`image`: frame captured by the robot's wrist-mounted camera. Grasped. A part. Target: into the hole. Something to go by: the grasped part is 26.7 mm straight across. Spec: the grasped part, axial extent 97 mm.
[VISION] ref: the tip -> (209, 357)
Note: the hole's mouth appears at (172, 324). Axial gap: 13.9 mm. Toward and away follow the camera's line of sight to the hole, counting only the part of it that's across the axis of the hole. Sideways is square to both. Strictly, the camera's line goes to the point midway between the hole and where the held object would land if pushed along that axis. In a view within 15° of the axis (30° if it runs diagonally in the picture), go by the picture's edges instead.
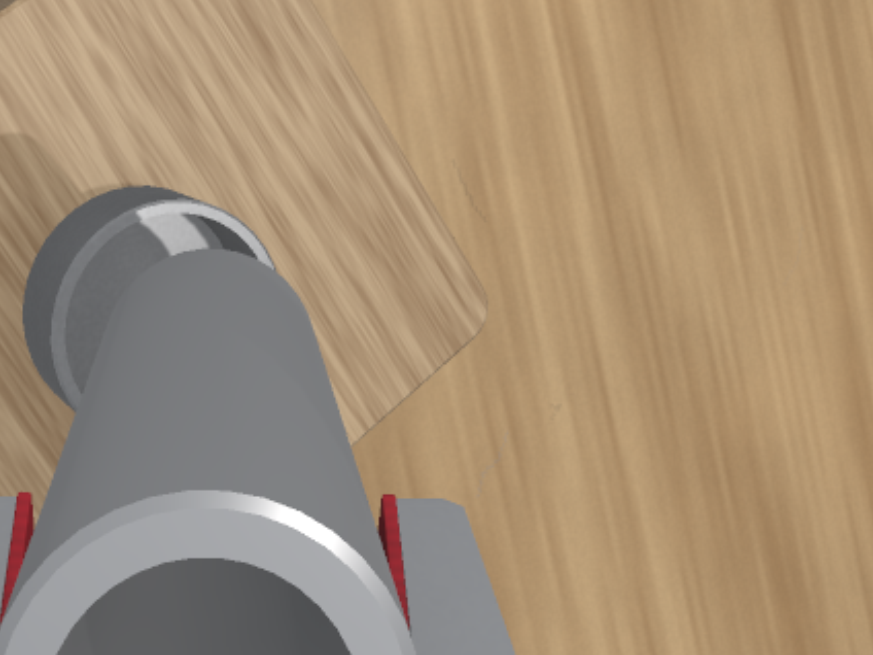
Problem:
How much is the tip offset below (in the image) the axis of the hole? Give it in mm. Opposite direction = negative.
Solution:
1.0
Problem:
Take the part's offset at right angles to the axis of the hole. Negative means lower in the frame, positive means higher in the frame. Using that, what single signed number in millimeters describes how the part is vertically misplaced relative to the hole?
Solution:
-1.0 mm
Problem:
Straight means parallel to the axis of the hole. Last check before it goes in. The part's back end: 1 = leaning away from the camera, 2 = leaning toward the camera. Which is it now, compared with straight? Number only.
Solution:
2
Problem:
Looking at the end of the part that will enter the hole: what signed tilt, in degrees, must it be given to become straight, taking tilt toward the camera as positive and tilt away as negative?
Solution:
19°
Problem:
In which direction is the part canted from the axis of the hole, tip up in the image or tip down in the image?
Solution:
up
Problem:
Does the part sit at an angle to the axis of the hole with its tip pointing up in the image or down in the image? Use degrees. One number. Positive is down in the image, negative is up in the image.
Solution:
-11
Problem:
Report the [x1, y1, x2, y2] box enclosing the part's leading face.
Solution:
[102, 248, 316, 466]
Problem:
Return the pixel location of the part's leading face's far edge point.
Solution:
(297, 419)
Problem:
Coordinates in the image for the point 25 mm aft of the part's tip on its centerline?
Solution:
(208, 409)
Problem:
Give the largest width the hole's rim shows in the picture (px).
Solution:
228
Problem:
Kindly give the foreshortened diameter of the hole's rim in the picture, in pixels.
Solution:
201
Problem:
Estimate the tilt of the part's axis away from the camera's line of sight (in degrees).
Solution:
12
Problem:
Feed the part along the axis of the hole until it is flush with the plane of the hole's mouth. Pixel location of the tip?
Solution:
(170, 333)
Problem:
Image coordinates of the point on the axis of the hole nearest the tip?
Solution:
(210, 347)
